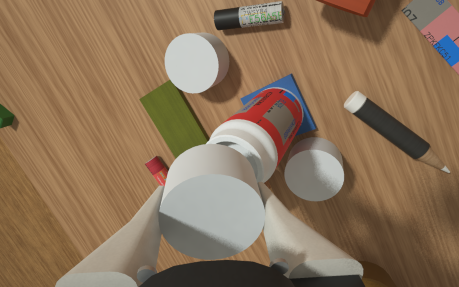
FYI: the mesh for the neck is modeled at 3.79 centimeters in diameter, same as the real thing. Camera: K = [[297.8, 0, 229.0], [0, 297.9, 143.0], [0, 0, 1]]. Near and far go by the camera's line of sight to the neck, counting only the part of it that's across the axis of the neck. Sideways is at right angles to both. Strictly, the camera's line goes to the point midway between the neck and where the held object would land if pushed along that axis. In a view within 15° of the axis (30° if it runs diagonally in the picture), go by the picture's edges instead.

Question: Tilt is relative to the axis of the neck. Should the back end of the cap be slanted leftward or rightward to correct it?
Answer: It should be slanted leftward.

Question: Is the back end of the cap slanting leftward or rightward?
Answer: It slants rightward.
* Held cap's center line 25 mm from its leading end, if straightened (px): (185, 213)
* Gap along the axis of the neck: 20.6 mm

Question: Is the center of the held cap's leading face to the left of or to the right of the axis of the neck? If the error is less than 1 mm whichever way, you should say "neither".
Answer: Left

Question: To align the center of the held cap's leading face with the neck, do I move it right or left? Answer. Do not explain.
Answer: Right
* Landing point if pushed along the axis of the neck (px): (228, 164)
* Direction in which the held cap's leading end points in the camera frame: [-0.07, -0.42, 0.90]
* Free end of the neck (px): (230, 167)

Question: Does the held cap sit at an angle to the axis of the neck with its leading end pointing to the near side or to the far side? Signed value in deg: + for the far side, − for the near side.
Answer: 17

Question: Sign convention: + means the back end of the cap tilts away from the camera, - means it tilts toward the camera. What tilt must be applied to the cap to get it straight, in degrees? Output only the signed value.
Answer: +17
